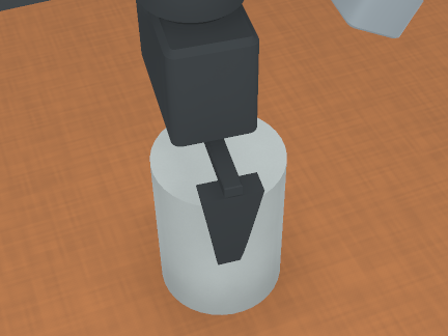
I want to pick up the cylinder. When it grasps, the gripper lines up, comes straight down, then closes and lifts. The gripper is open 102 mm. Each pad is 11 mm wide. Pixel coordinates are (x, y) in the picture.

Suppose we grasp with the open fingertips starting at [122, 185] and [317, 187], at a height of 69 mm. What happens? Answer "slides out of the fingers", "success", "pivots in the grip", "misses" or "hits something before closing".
success
